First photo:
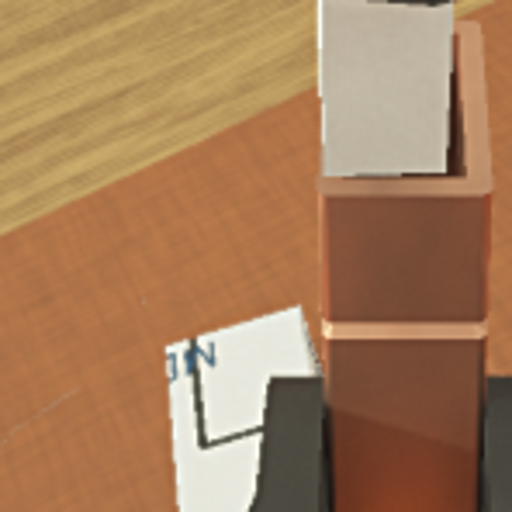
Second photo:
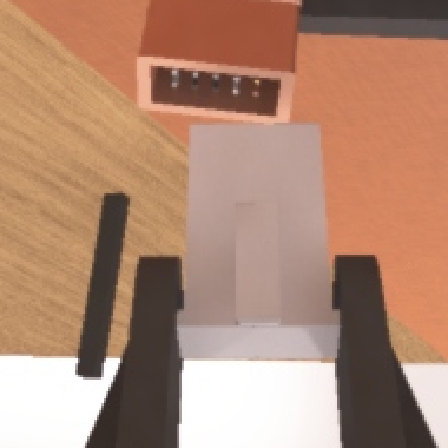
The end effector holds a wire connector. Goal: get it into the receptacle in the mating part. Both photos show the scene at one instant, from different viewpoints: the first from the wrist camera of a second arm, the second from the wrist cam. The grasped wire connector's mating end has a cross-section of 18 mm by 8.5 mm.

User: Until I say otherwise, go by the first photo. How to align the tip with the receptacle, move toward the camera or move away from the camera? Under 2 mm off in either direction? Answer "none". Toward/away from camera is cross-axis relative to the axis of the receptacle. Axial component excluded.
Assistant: Away

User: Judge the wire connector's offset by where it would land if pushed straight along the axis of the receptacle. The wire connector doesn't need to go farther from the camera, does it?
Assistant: Yes, it does.
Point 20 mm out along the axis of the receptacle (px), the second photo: (197, 214)
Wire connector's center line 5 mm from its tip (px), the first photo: (378, 37)
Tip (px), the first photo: (377, 89)
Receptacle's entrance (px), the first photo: (404, 101)
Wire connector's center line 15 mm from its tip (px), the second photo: (256, 235)
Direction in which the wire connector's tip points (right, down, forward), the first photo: [-0.02, 0.82, 0.57]
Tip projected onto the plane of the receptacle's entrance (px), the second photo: (258, 104)

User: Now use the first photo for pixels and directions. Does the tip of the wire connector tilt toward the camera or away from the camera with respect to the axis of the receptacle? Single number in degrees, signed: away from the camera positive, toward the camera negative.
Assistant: +6

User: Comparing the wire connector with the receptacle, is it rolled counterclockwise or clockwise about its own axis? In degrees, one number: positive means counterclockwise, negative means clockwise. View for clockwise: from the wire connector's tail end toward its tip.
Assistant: +4

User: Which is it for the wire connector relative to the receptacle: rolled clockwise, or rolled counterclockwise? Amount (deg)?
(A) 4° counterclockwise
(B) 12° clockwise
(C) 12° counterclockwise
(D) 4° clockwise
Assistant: A
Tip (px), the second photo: (254, 139)
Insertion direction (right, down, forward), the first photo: [0.00, 0.87, 0.49]
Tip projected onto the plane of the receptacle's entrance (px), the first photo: (378, 153)

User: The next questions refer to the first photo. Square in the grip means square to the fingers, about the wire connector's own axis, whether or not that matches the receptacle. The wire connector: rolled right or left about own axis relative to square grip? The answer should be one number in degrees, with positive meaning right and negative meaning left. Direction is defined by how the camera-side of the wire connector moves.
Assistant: 0
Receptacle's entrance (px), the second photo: (214, 91)
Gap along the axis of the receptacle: 6 mm

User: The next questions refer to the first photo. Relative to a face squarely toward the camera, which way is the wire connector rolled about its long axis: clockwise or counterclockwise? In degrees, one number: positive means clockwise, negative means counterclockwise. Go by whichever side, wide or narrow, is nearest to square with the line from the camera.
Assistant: -4

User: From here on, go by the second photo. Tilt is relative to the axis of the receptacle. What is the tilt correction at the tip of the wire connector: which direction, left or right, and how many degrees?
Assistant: Right, 6°

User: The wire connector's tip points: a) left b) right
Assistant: a
